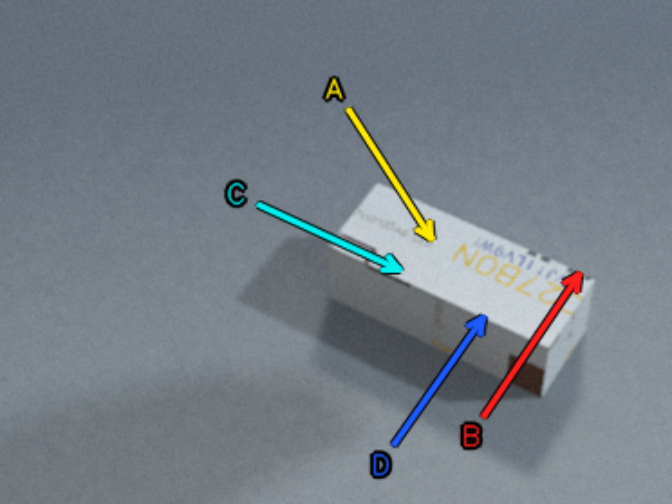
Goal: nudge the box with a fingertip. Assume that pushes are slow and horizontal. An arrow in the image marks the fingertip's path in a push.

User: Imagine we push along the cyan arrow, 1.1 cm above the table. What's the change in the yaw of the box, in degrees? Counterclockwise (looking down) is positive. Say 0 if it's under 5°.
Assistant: 0
